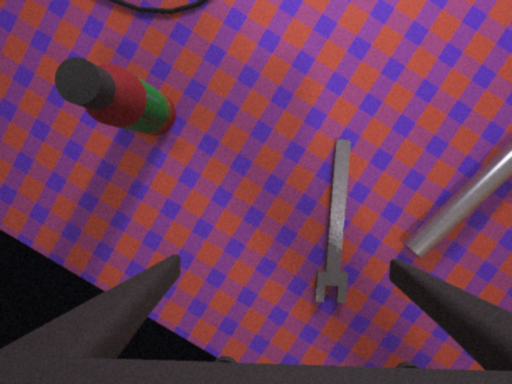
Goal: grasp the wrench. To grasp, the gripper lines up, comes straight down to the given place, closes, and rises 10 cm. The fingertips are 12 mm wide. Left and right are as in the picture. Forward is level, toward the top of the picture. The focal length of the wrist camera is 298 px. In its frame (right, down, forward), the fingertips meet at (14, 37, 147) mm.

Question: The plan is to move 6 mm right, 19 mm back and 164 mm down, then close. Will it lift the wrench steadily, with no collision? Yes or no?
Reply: No

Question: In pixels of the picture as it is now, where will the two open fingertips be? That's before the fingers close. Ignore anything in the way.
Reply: (230, 228) and (328, 230)

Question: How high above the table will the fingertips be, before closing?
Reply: 5 mm

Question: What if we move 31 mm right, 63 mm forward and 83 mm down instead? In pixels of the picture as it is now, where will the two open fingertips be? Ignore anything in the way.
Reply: (250, 145) and (389, 147)

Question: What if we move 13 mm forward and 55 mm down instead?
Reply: (202, 217) and (356, 220)

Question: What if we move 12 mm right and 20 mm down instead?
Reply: (212, 252) and (396, 256)
